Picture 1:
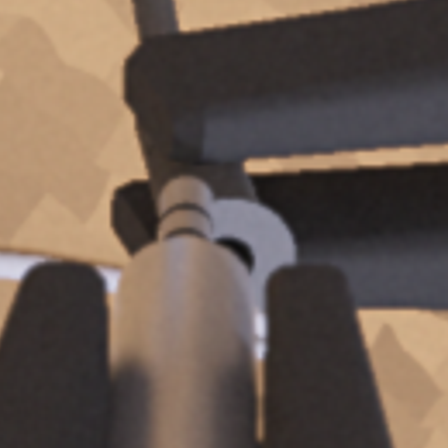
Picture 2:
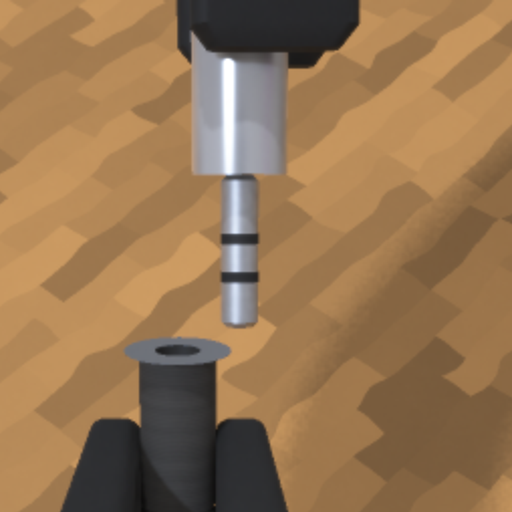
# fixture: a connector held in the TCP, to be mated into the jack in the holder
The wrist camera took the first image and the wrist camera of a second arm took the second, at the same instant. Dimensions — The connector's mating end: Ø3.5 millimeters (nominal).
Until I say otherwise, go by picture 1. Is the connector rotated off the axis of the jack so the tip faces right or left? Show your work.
Tip at (186, 196)
20 mm back along its center line: (184, 349)
If it were straight, that would be at (232, 348)
The difference has a component of 45.9 px left
At about 16.65 px/mm, that's 45.9 / 16.65 = 2.8 mm
Its tail end leans asin(2.8 / 20) = 8° that way, so its tip points right
Answer: right
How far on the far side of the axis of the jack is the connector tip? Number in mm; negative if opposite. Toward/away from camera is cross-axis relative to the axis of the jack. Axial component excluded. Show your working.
Picture 1: tip at (186, 196), jack at (225, 262)
Picture 2: tip at (239, 326), jack at (177, 350)
Let g be the gap along the axis, d the offset away from picture 1's camera, and s the offset to the right in picture 1
s ≈ -1.2 mm
In picture 1 it looks -5.0 mm out along the axis: 0.5 g + 0.86 d + 0.01 s = -5.0
In picture 2 it looks 2.2 mm out along the axis: 0.97 g - 0.08 d - 0.24 s = 2.2
Solving: g = 1.4 mm, d = -6.6 mm
Answer: -6.6
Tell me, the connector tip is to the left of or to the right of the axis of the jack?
left
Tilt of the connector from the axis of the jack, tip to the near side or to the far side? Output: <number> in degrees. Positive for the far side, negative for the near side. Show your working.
Tip at (186, 196)
20 mm back along its center line: (184, 349)
If it were straight, that would be at (232, 348)
The difference has a component of 11.9 px to the near side
At about 14.09 px/mm, that's 11.9 / 14.09 = 0.8 mm
Its tail end leans asin(0.8 / 20) = 2° that way, so its tip points to the far side
Answer: 2
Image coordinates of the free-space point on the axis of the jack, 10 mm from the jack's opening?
(248, 335)
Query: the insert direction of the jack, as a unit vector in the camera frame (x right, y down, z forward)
[-0.15, -0.53, 0.84]
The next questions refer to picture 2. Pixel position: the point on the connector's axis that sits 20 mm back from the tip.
(239, 107)
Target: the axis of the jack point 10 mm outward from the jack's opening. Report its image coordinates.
(177, 242)
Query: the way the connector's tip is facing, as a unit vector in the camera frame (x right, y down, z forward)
[0.00, 0.98, 0.21]
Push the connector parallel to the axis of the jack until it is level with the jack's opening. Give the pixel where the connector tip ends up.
(239, 341)
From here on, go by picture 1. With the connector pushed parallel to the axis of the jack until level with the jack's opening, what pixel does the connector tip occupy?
(183, 187)
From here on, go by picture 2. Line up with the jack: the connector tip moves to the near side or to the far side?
near side
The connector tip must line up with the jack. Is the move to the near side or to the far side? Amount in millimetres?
near side, 3.5 mm
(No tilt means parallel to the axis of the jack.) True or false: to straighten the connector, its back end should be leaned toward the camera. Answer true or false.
true
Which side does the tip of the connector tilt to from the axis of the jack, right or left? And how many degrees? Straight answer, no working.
right, 1 degree
